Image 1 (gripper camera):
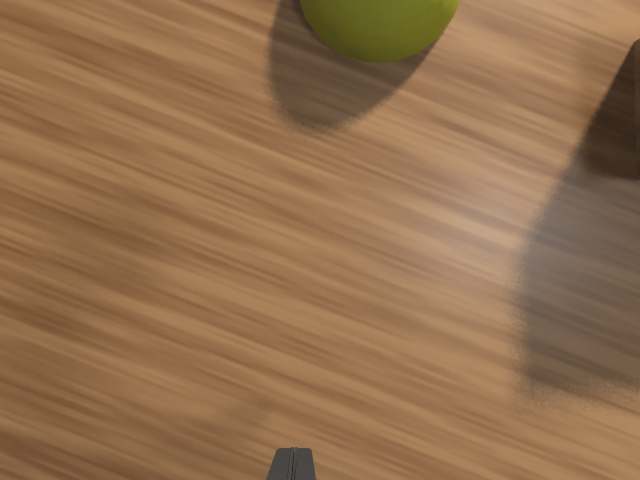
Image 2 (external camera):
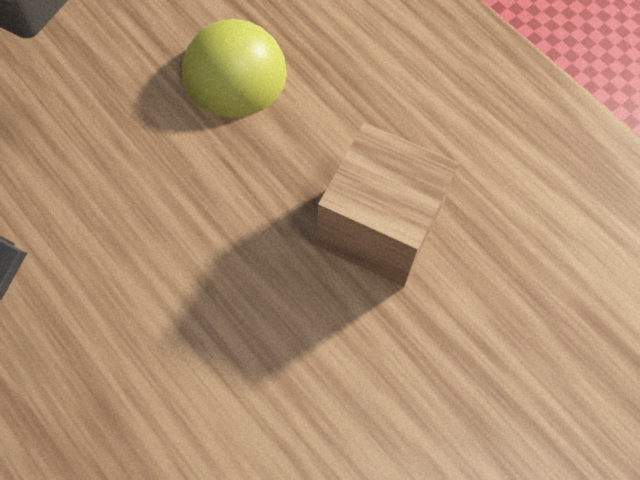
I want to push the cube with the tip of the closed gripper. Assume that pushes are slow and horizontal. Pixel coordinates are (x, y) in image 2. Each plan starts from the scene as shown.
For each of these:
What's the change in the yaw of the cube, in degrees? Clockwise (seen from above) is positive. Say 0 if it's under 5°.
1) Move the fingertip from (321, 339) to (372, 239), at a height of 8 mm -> 0
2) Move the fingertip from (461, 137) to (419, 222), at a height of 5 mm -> 24
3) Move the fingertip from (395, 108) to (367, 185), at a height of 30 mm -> -16
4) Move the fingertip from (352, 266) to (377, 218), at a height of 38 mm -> 0
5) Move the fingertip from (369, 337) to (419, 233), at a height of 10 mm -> -32
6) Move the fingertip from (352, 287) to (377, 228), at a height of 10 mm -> 0
